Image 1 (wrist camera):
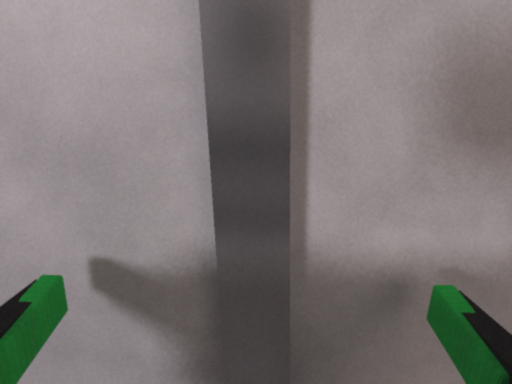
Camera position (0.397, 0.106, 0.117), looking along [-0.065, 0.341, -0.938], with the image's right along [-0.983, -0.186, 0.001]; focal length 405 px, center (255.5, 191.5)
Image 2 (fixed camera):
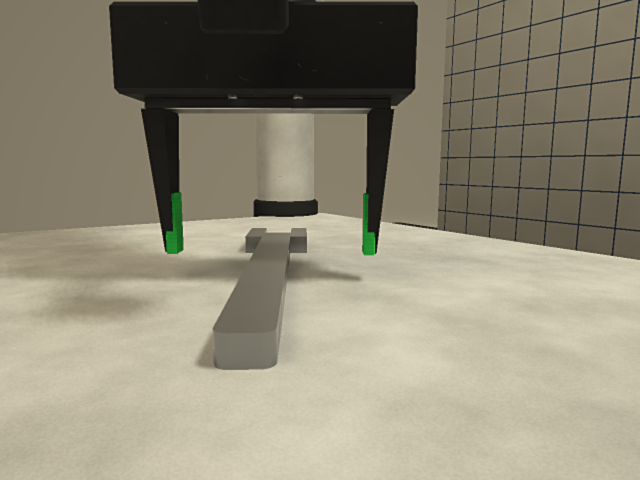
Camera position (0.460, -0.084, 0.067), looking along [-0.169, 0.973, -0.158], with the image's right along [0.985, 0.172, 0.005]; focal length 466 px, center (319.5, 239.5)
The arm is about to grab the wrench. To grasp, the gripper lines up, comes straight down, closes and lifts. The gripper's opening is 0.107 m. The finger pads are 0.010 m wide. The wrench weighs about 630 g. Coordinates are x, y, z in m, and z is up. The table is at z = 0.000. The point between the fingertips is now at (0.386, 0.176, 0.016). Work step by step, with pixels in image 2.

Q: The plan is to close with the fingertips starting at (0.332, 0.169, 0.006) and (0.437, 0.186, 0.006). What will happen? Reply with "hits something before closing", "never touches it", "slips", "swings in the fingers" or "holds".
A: Open fingertips: (180, 268) and (360, 269)
Their height above the table: 0.006 m
Way in: clear.
The fingers overlap it by 0.007 m from their tips.
Width at the pads: 0.021 m
Once gripped, the pads press on it head-on.
Weight: about 630 g
Center of mass: (270, 262), 0.016 m horizontally from the middle of where it's gripped
The pads can hold that.
Answer: holds
